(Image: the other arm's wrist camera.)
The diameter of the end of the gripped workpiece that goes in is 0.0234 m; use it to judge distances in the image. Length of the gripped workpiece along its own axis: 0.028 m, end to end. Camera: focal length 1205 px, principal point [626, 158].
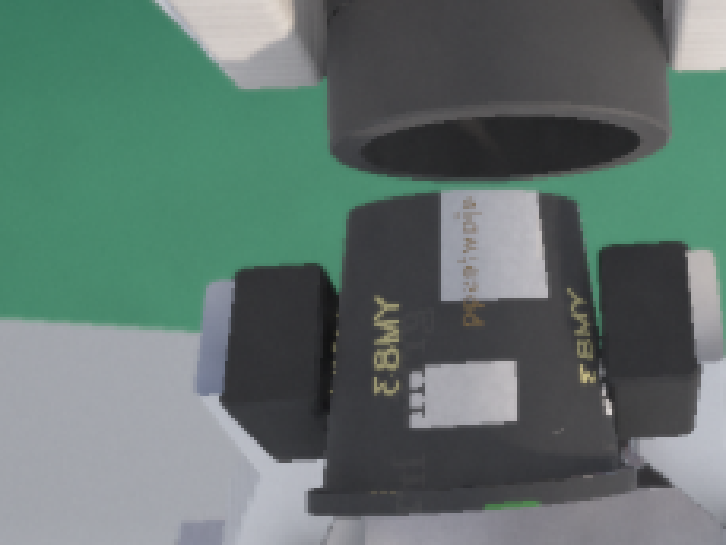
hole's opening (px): [502, 150]
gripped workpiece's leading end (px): [464, 211]
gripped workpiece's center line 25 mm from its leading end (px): [473, 463]
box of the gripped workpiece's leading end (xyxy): [347, 189, 578, 229]
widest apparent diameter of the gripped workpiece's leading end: 231 px
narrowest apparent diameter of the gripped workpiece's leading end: 39 px
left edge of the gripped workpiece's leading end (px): [347, 216]
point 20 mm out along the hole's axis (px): [511, 348]
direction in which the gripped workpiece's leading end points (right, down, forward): [-0.06, -0.98, 0.20]
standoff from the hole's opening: 5.7 mm
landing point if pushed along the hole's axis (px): [462, 156]

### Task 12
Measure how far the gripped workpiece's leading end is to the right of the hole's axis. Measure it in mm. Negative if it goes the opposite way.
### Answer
-4.1

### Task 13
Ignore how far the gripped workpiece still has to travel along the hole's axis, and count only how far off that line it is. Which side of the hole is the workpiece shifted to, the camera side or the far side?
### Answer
The far side, 2.6 mm.
